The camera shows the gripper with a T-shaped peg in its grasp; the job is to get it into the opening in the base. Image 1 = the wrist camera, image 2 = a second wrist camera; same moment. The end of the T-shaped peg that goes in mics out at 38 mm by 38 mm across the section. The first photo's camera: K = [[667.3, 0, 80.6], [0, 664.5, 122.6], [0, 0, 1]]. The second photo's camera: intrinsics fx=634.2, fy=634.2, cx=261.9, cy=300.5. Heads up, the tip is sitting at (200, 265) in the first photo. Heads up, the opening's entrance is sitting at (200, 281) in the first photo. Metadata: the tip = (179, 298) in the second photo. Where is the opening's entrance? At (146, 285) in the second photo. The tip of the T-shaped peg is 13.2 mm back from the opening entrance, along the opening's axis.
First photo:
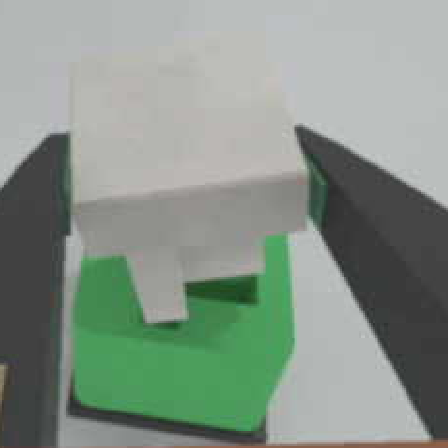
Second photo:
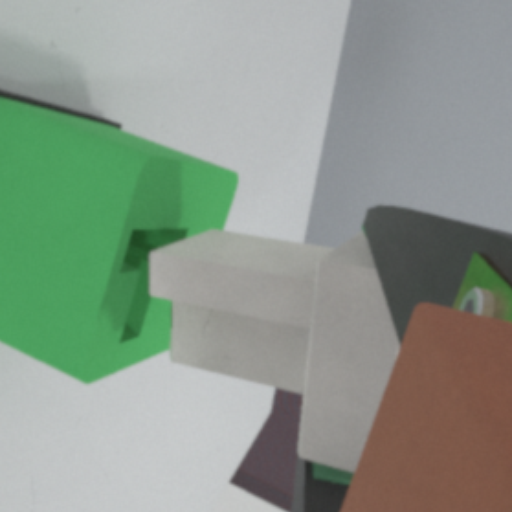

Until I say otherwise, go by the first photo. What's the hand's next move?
Tilt the T-shaped peg's back end 11 degrees right and 5 degrees to the far side, pivoting on its tip. Twist it 9 degrees clockwise, as seen from its back end. Move the T-shaped peg 0.9 mm right and 2.6 mm to the far side. Then guide it straight in.
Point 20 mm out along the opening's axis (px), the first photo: (207, 247)
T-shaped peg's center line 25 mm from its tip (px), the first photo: (192, 220)
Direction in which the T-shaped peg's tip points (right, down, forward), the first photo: [0.22, 0.69, 0.69]
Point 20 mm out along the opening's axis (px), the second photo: (200, 309)
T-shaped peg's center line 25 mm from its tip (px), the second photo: (252, 313)
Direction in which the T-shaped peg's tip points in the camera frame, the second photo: [-0.92, -0.18, 0.34]
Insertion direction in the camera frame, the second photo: [-0.89, -0.37, 0.25]
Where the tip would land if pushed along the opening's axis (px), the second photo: (143, 282)
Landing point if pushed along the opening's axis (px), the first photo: (196, 287)
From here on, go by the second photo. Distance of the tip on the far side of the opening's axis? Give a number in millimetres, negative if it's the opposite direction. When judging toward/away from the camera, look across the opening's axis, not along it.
-2.7
